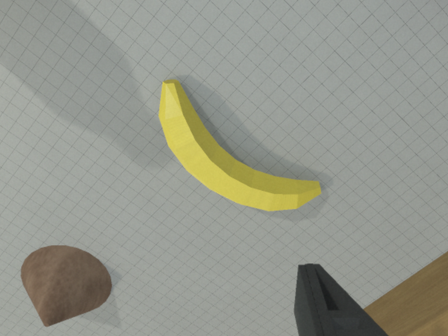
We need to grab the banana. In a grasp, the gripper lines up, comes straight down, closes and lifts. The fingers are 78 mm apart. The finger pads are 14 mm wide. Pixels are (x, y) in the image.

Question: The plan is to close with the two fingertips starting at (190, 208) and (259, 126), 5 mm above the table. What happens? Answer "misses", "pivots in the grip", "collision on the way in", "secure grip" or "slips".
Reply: secure grip
